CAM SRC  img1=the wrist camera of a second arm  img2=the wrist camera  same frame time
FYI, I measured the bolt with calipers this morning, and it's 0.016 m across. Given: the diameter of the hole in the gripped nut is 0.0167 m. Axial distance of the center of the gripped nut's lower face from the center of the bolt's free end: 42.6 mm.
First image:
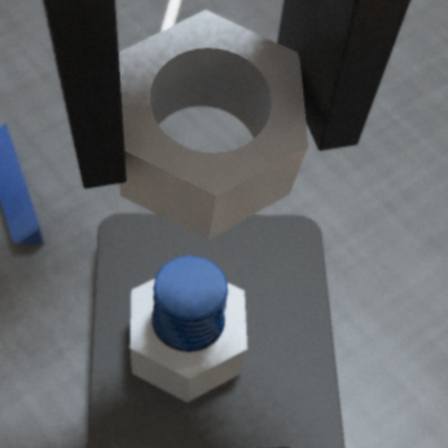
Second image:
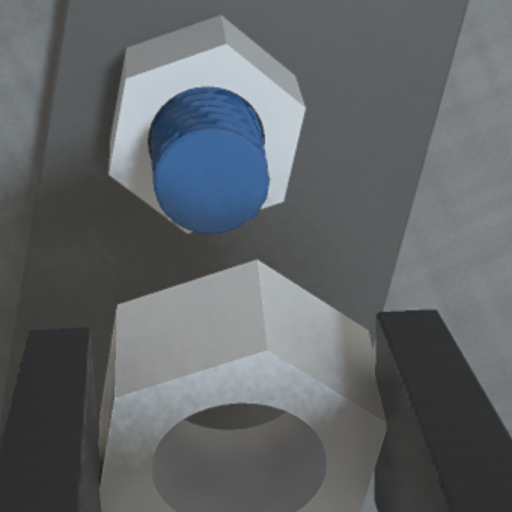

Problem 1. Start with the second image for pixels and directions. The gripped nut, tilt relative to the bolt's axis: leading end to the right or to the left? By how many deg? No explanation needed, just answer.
2° right

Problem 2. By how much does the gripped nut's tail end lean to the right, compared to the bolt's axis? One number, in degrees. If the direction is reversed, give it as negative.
-2

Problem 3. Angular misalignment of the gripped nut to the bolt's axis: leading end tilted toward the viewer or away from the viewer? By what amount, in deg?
9° toward

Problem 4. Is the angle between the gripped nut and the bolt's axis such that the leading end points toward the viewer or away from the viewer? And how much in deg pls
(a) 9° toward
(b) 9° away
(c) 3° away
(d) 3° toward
a

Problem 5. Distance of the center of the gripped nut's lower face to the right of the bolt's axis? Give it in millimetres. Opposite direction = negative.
-0.4

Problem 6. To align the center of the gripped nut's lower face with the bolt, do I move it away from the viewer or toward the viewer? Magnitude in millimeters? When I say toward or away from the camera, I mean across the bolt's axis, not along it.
1.8 mm toward
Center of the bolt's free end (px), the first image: [190, 285]
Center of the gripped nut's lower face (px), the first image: [203, 153]
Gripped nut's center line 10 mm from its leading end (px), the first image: [208, 114]
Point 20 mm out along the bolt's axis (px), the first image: [195, 229]
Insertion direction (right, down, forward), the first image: [-0.03, 0.44, 0.90]
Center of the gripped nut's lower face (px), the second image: [231, 371]
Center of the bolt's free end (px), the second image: [211, 183]
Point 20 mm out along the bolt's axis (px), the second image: [220, 253]
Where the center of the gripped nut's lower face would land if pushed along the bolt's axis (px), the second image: [210, 196]
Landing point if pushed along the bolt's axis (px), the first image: [191, 293]

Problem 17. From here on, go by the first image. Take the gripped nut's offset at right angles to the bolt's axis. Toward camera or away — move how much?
1.8 mm away from the camera.

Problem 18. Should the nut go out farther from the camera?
Yes
